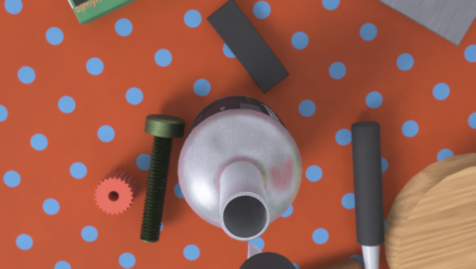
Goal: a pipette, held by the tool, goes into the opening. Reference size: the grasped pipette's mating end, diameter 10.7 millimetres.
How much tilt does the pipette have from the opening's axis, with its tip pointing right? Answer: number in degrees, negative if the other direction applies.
-3

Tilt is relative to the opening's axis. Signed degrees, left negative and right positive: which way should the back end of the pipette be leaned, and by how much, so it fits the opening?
-3°

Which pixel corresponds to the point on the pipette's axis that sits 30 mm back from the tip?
[259, 266]

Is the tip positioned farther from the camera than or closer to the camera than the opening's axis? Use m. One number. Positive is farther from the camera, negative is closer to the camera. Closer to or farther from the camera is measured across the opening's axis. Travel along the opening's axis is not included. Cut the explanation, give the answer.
+0.0070

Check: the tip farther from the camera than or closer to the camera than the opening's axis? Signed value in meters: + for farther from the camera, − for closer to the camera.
+0.0070

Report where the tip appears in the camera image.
[251, 246]

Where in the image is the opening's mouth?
[245, 216]

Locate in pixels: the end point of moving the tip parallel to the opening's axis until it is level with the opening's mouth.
[250, 234]

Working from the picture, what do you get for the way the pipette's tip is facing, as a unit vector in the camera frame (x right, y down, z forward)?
[-0.05, 0.01, 1.00]

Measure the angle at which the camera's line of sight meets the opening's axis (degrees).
18°

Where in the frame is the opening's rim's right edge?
[267, 214]

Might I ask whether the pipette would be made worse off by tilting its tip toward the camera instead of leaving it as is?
No
